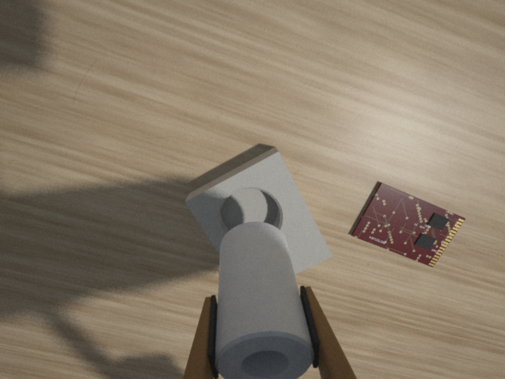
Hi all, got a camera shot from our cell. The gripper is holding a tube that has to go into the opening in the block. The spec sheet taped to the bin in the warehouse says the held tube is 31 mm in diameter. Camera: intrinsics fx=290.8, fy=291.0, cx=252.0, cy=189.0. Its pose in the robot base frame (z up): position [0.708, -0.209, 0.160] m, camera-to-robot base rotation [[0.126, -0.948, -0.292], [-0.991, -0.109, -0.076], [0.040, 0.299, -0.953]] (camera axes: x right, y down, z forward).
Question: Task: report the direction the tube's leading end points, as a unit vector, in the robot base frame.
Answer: [0.23, 0.05, -0.97]

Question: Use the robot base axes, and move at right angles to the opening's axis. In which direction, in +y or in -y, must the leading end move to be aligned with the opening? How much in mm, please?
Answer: +y, 1.8 mm

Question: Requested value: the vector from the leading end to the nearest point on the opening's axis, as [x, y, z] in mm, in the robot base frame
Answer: [5.6, 1.8, 0.0]

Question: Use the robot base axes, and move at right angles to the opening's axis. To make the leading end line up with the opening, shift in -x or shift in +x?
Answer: +x

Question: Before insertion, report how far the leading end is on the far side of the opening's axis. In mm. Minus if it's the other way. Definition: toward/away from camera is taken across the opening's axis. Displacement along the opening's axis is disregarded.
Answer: 5.8

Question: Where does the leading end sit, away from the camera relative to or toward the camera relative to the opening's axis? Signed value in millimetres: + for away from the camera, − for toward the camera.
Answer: 5.8

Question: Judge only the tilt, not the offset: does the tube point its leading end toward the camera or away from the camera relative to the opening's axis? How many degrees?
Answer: Toward, 14°

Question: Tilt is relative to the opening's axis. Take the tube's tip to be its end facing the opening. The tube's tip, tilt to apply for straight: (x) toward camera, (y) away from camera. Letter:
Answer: y

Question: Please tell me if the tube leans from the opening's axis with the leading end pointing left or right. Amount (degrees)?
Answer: 0°
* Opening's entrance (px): [249, 218]
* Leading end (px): [253, 248]
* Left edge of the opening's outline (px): [219, 221]
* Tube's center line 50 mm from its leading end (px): [264, 357]
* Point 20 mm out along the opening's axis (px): [251, 236]
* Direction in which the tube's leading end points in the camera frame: [-0.06, -0.51, 0.86]
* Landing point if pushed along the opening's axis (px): [252, 228]
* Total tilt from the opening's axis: 14°
